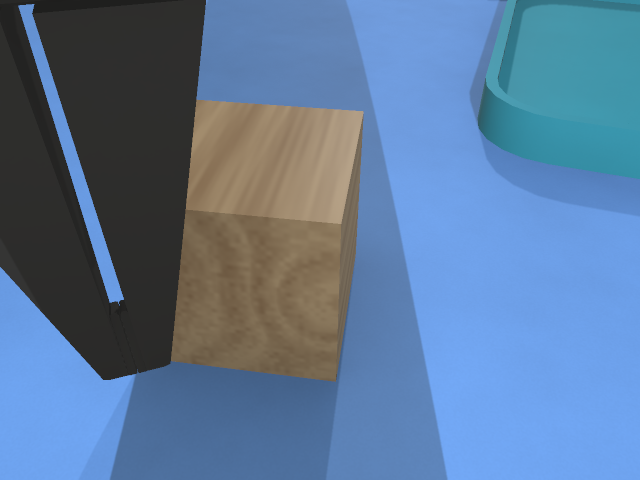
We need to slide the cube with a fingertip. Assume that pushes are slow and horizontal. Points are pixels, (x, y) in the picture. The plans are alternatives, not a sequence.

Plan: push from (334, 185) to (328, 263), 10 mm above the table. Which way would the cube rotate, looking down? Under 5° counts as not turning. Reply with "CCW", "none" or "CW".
CW

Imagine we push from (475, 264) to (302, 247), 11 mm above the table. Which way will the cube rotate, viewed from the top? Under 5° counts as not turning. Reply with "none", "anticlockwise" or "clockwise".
anticlockwise

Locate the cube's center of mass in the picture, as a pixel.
(255, 234)

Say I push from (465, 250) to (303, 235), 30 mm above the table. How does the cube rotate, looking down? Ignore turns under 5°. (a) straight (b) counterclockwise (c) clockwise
a

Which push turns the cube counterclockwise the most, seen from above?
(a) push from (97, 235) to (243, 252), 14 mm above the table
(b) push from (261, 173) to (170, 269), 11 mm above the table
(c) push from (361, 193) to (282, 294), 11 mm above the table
(b)
